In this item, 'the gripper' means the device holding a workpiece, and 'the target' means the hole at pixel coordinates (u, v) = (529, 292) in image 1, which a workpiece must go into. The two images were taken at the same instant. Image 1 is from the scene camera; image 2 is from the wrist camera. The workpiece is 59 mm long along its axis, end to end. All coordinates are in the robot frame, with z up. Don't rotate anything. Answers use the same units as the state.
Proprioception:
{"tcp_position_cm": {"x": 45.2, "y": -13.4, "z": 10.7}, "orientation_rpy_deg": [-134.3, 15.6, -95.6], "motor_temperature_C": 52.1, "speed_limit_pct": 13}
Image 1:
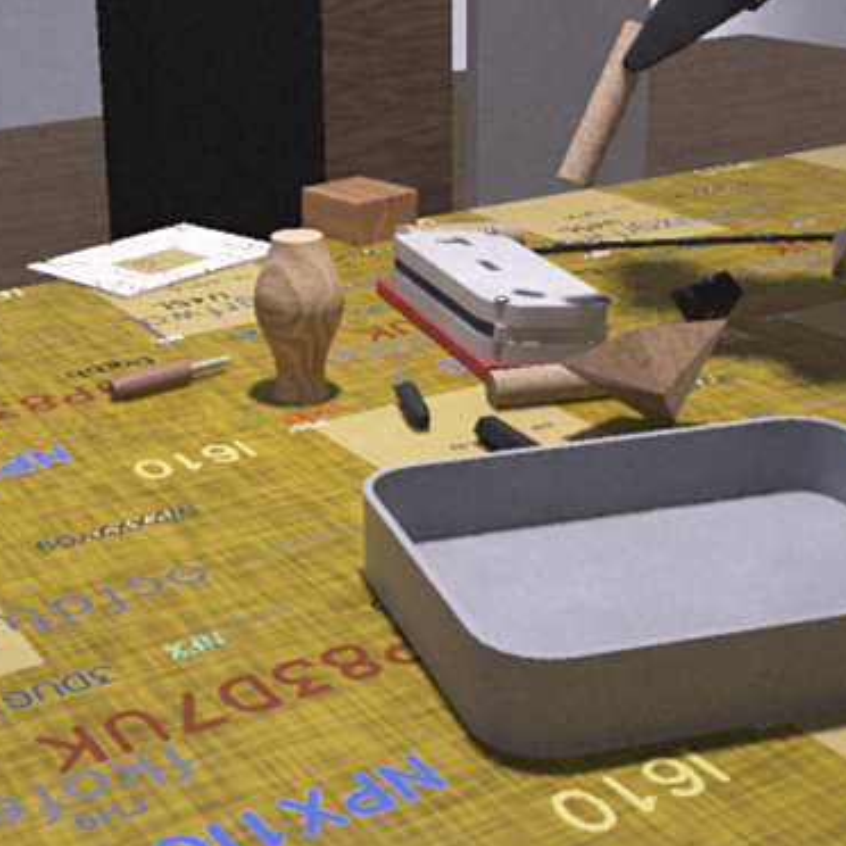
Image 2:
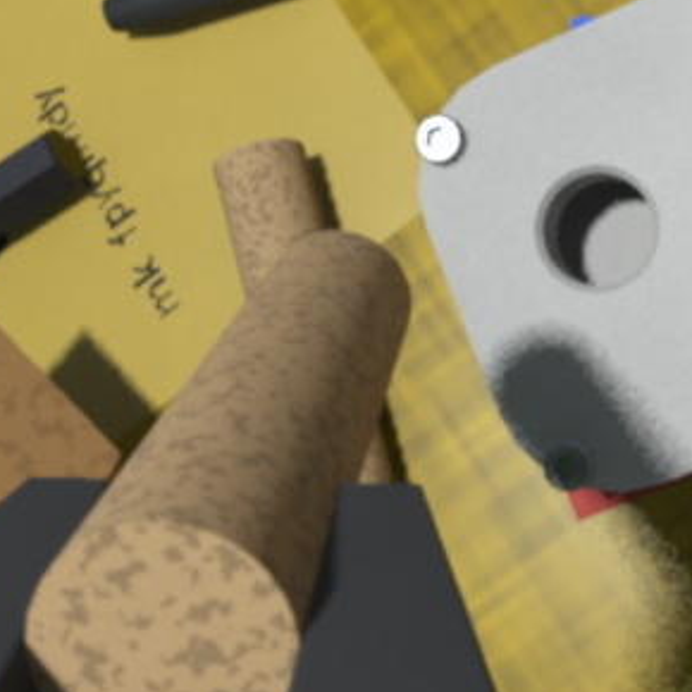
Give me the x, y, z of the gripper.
{"x": 45.2, "y": -13.4, "z": 10.7}
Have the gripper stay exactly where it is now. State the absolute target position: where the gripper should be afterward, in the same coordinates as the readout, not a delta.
{"x": 45.2, "y": -13.4, "z": 10.7}
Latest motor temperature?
52.1 C
